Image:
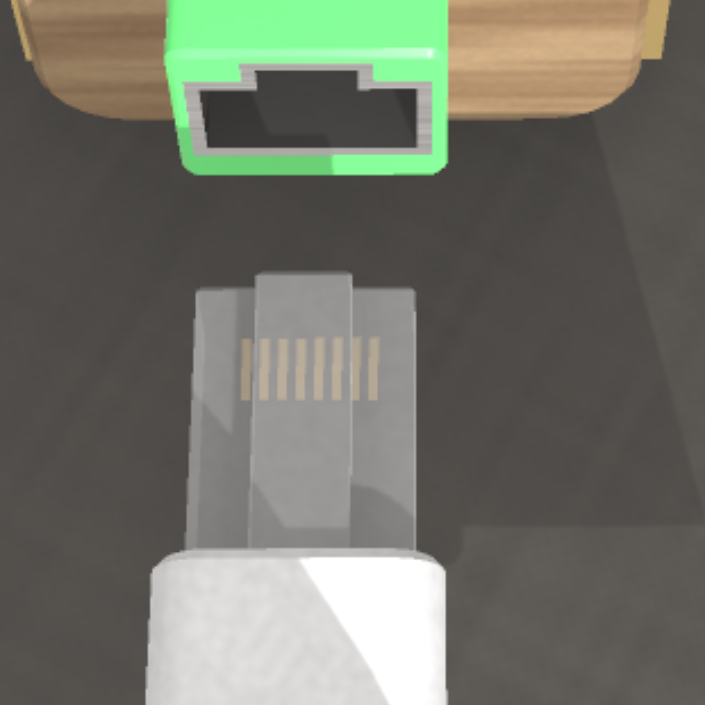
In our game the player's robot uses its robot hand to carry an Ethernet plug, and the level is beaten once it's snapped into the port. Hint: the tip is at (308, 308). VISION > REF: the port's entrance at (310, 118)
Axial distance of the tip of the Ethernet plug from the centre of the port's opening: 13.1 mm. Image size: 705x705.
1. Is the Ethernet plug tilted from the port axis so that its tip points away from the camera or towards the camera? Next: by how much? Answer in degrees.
3° towards

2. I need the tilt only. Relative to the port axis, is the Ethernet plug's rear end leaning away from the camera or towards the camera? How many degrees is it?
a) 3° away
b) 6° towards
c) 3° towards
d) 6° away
a

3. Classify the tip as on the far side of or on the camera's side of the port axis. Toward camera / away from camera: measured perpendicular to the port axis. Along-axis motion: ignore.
camera's side

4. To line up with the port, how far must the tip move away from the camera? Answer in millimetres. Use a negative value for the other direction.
3.0

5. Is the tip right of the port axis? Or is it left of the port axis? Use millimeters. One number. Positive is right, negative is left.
0.1

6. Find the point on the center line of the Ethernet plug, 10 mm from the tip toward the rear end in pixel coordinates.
(304, 489)

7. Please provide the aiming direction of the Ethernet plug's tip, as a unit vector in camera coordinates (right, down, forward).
[-0.01, -0.87, 0.50]

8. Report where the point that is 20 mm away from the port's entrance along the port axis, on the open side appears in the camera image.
(302, 450)

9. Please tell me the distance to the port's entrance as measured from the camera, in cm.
15.6 cm

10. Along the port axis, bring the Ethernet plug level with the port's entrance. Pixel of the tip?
(313, 94)
